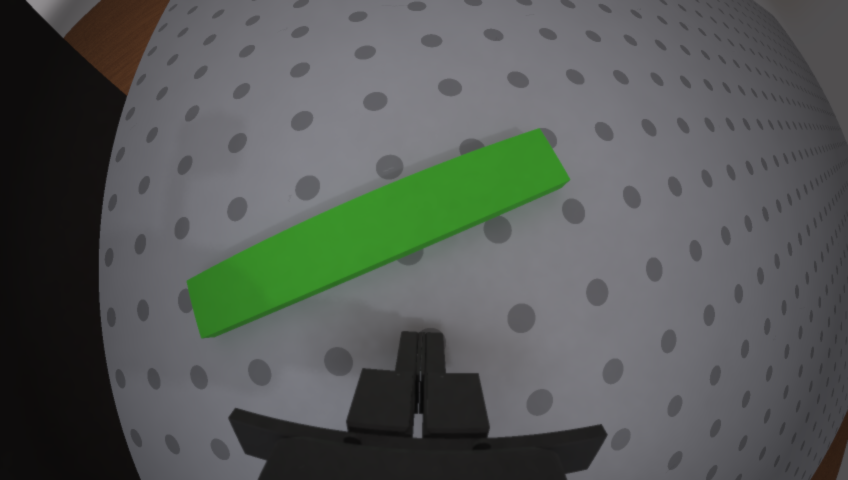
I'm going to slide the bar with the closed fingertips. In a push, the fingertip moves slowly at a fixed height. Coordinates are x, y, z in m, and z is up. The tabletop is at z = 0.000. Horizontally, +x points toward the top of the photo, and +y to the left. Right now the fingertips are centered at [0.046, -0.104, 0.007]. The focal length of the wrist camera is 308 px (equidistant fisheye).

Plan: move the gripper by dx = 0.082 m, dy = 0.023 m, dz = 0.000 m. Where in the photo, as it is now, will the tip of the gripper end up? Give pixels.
[375, 177]

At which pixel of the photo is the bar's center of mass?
[366, 233]

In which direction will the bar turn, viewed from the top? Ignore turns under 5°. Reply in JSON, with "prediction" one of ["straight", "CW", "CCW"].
{"prediction": "CCW"}

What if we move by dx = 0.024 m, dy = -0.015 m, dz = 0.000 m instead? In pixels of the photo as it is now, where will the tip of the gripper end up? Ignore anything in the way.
[454, 298]
